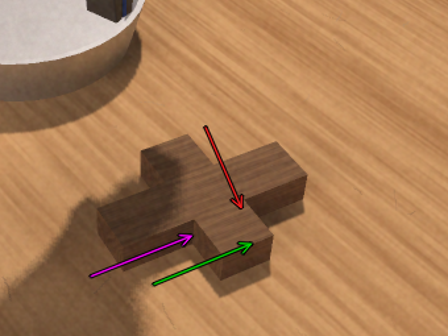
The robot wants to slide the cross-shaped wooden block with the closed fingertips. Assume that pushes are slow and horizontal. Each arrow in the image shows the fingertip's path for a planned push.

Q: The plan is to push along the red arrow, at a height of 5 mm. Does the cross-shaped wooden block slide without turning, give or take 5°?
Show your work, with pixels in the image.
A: The push goes from (205, 127) to (241, 207).
In the image, it goes mostly down.
The center of mass is at (203, 203). Projected to the push's height, it's at (202, 209).
The push's line passes right of the center of mass.
Pushing down, right of the center of mass, turns it clockwise.
Answer: No
